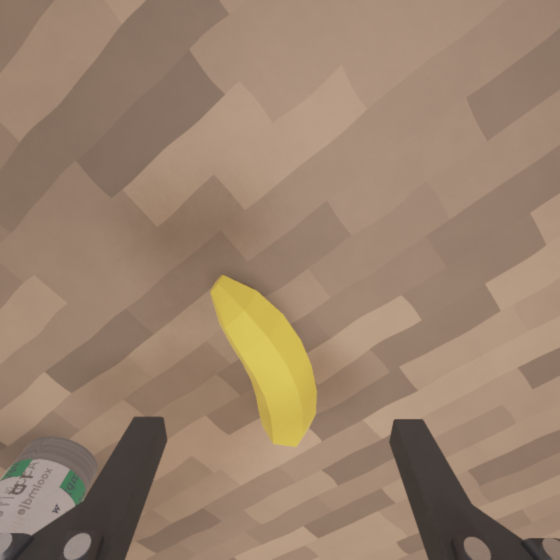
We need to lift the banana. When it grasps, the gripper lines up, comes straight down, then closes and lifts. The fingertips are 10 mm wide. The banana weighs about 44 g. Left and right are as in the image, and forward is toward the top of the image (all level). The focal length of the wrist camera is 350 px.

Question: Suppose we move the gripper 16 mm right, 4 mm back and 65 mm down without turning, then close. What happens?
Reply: A finger hits the banana on the way in.

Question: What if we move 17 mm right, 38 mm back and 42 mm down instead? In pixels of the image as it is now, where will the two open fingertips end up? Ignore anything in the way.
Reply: [245, 416] and [391, 417]

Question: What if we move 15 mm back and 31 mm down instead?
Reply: [195, 393] and [363, 394]
